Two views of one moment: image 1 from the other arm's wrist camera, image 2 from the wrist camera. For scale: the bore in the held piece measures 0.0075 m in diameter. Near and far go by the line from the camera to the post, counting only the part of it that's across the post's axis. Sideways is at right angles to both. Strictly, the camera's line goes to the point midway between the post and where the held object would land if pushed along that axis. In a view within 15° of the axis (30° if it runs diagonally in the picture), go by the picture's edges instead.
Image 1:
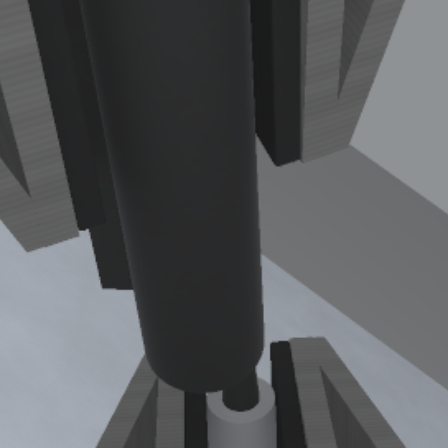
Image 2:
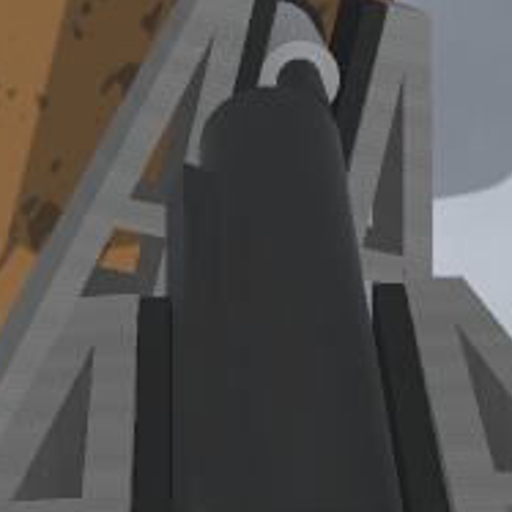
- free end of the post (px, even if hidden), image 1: [238, 328]
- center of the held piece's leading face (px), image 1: [204, 343]
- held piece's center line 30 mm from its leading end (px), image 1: [174, 81]
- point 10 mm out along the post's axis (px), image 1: [235, 237]
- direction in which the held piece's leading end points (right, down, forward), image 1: [0.04, 0.69, 0.72]
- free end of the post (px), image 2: [317, 109]
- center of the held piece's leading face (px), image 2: [269, 145]
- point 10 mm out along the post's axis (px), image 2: [342, 150]
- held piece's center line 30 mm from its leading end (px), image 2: [294, 406]
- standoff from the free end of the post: 1.3 mm
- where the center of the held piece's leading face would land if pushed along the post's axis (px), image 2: [267, 140]
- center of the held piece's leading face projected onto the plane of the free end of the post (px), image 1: [205, 354]

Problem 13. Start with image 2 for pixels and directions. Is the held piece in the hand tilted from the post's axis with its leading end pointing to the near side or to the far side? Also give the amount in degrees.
near side, 9.0 degrees

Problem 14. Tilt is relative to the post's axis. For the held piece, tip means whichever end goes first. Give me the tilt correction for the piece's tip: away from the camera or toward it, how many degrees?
Away from the camera, 9.0°

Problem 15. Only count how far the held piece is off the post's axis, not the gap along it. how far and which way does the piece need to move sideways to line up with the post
4.3 mm right

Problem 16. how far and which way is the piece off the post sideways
4.3 mm left

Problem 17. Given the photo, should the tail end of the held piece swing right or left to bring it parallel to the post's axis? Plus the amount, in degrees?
right, 10.6 degrees

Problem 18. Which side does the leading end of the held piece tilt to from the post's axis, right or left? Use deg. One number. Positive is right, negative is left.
+10.6
